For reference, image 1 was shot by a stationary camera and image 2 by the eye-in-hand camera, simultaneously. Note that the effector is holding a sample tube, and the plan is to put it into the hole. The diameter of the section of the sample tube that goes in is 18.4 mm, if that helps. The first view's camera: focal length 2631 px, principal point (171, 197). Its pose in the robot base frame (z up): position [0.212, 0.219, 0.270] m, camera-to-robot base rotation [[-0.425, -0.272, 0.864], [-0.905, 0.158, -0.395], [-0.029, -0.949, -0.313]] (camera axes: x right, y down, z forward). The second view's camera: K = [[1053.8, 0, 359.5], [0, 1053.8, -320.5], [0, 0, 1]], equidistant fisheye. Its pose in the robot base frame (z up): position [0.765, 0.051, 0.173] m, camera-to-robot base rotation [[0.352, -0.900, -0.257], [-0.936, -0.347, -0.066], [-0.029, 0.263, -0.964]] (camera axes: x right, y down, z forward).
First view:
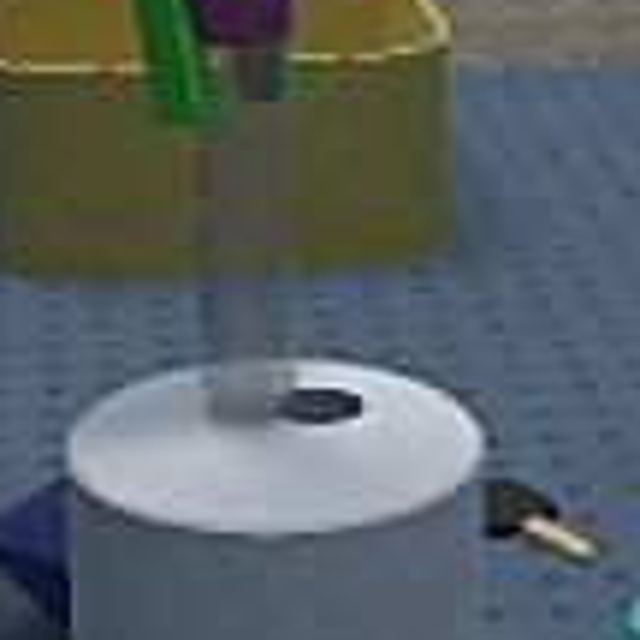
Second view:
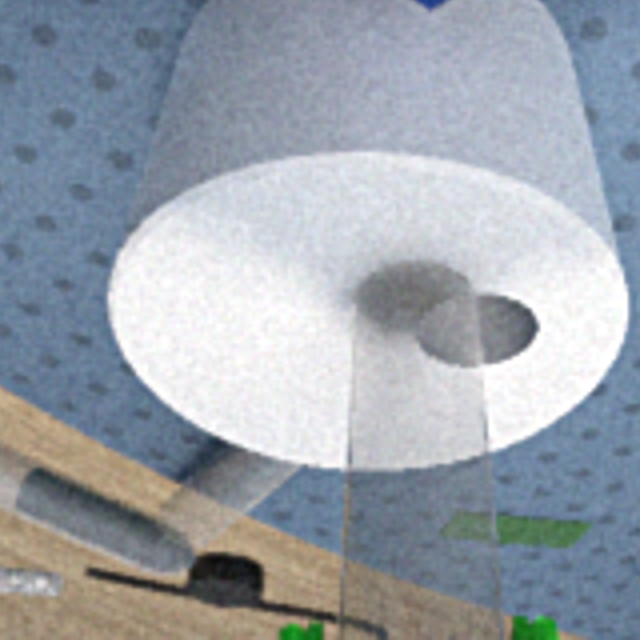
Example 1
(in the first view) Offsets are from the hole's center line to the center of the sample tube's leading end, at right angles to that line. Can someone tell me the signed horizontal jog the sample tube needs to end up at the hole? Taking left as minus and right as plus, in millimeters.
+13.4 mm

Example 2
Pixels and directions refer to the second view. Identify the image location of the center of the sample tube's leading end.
(415, 298)

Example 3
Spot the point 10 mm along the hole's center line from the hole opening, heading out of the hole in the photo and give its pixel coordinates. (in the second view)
(481, 381)

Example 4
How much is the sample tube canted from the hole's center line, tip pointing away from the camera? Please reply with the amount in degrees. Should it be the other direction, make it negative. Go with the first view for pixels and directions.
-1.3

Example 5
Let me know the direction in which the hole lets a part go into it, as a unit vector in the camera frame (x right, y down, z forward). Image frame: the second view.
[0.03, -0.26, 0.96]

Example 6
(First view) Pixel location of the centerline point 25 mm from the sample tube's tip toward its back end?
(246, 288)

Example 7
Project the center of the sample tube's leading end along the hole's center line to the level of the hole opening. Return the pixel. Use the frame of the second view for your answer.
(415, 296)

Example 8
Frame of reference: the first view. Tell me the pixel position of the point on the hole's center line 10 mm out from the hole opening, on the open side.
(317, 359)

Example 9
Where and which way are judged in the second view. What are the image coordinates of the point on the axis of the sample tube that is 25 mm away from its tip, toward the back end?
(417, 427)

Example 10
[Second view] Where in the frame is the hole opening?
(477, 332)

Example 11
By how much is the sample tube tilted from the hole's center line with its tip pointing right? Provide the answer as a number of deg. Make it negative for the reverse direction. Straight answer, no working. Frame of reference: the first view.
1.1

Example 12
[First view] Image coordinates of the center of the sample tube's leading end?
(251, 407)

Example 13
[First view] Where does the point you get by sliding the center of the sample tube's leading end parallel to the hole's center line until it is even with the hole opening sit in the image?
(251, 409)

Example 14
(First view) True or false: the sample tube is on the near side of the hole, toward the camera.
True

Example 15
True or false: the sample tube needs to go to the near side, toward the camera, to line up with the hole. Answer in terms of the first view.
False

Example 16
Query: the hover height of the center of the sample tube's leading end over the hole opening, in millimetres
0.4

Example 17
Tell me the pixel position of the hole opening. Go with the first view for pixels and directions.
(318, 405)

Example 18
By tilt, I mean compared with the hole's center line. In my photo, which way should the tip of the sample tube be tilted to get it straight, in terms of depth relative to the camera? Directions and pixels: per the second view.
Toward the camera

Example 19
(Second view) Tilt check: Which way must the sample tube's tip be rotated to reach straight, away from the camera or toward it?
The tip must be rotated 1.7° toward the camera.
